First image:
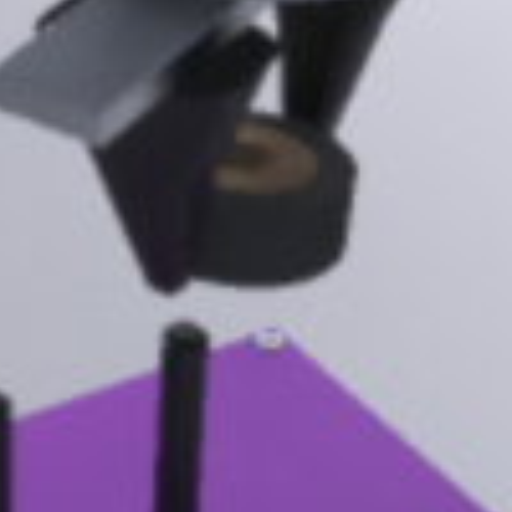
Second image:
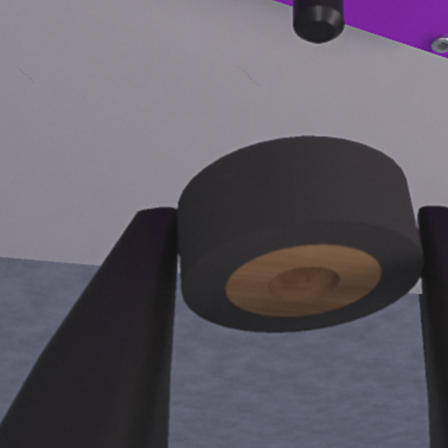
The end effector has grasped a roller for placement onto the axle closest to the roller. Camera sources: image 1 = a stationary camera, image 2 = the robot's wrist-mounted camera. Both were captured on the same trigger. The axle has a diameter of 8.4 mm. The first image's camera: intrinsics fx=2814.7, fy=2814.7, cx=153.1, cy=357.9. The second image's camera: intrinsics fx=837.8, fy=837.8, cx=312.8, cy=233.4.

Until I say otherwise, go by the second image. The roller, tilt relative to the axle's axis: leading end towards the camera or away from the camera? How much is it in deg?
0°
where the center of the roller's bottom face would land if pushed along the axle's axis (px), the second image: (292, 76)
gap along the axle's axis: 25.5 mm
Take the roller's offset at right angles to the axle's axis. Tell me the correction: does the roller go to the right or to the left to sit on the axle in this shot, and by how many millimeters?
To the right, 4.6 millimeters
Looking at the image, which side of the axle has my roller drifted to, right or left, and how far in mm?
Left, 4.6 mm
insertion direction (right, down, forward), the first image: [-0.04, 0.81, 0.59]
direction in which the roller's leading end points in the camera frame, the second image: [-0.13, -0.86, 0.49]
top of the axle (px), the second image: (318, 32)
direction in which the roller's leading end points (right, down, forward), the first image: [-0.10, 0.85, 0.51]
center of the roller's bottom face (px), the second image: (293, 202)
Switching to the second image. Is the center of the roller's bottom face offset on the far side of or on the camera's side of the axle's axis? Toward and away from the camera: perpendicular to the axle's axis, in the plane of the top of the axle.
far side
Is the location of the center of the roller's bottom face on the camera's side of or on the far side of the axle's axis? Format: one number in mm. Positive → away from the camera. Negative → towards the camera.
10.8
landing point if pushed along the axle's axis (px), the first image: (226, 363)
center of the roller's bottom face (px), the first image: (235, 236)
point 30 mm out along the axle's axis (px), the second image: (323, 188)
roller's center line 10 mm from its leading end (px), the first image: (242, 181)
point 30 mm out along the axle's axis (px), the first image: (193, 179)
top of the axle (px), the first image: (185, 329)
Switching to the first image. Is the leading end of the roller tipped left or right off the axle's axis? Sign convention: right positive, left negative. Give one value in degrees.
-3
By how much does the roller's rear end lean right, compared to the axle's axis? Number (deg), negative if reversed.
3
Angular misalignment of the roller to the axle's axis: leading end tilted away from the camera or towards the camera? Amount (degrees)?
5° towards
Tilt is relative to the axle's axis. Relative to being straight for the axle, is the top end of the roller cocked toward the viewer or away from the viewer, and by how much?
Away from the viewer, 5°
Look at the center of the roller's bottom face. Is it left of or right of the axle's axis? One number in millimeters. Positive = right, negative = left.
7.3
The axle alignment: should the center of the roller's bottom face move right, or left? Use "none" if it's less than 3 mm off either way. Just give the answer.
left
